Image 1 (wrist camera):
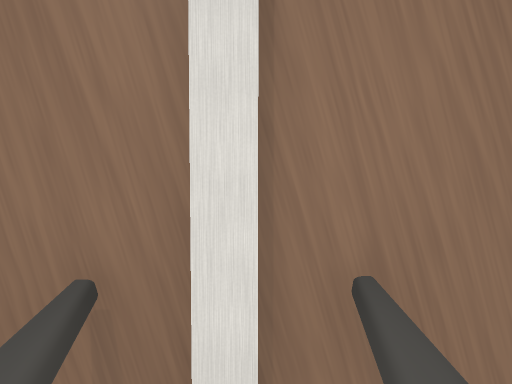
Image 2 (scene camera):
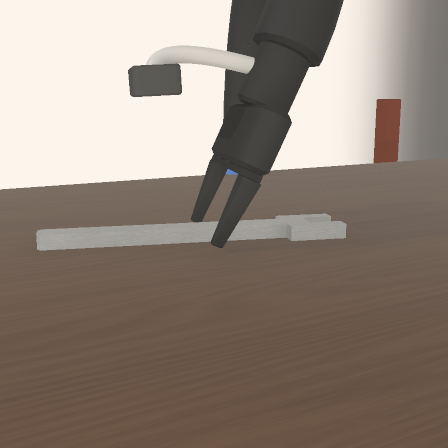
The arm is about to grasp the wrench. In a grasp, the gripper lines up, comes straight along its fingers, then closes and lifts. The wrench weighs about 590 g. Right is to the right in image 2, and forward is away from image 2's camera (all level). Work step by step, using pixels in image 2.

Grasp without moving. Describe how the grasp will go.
Open fingertips: (196, 222) and (215, 245)
Their height above the table: 5 mm
Way in: clear.
The fingers overlap it by 10 mm from their tips.
Width at the pads: 20 mm
Once gripped, the pads press on it head-on.
Weight: about 590 g
Center of mass: (207, 231)
The pads can hold that.
Answer: It's held firmly, and lifts cleanly.
